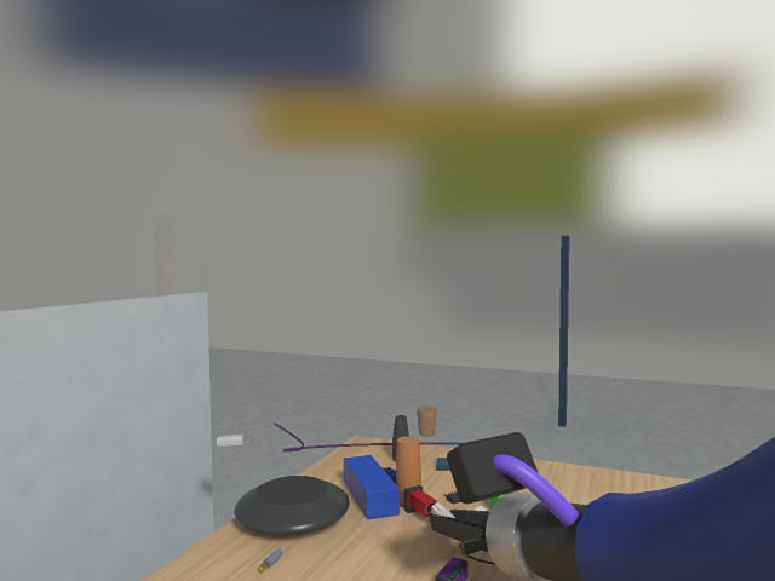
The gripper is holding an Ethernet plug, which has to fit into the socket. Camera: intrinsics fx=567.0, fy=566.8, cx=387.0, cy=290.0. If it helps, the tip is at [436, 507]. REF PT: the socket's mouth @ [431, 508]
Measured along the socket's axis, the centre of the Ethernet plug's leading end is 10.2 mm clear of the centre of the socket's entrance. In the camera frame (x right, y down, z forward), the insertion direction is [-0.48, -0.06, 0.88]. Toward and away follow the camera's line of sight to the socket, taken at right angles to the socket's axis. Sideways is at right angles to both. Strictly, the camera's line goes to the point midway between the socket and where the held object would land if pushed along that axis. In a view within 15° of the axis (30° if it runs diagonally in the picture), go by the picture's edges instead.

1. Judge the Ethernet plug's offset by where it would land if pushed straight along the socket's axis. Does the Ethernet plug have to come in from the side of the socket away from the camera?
No
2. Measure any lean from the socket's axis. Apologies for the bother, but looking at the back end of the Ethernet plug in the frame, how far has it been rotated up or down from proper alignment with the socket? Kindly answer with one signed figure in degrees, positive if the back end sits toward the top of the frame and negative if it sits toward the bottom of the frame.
-9°
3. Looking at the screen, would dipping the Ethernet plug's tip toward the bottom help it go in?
Yes
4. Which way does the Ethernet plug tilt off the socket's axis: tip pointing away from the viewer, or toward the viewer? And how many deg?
away, 4°
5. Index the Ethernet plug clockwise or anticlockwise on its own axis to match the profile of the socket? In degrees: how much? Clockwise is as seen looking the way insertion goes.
Can't tell exactly from this view: somewhere between 13° clockwise and 21° anticlockwise. I'd look again from closer, or from another side.
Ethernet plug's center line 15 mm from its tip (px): [442, 514]
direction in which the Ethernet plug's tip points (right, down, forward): [-0.34, -0.13, 0.93]
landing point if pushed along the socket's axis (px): [431, 504]
